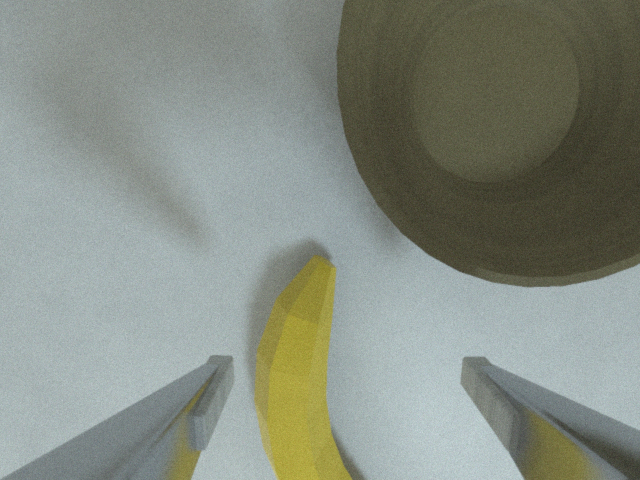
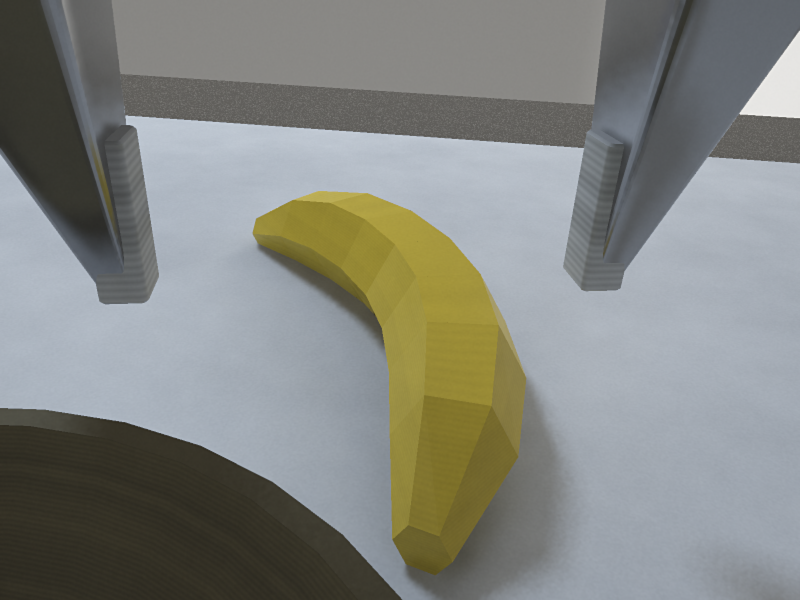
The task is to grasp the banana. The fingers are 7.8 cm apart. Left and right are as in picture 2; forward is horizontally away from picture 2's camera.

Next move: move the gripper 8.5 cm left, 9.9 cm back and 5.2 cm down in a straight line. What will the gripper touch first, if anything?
The bowl
